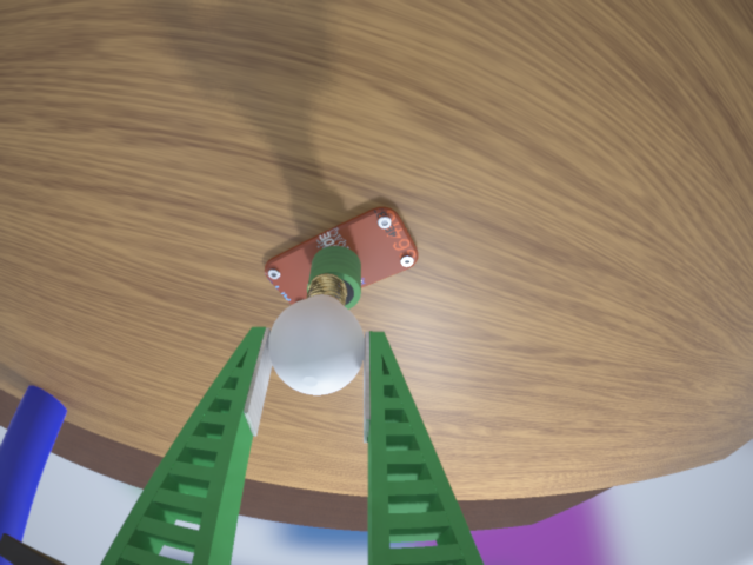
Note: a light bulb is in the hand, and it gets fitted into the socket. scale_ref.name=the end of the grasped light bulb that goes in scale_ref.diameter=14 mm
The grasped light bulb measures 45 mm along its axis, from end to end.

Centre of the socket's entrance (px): [333, 293]
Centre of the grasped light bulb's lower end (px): [328, 289]
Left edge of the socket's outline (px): [313, 290]
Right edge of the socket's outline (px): [354, 295]
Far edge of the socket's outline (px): [332, 307]
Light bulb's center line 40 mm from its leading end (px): [312, 367]
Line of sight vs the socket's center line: 42°
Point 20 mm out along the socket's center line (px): [330, 333]
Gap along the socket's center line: 2.2 mm
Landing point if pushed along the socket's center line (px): [328, 285]
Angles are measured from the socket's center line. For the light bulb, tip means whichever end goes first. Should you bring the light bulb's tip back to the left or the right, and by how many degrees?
The left, 3°
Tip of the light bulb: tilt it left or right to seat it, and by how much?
Left by 3°
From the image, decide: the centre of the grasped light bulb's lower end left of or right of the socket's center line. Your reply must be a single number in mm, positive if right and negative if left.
-2.3
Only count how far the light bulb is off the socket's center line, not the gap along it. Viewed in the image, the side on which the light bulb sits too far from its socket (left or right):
Left
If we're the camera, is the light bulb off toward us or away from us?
toward us
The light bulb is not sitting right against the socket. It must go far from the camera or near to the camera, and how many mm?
Far from the camera, by 3.6 mm.
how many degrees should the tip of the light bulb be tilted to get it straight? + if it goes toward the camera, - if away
+8°
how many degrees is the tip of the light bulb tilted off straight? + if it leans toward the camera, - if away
-8°
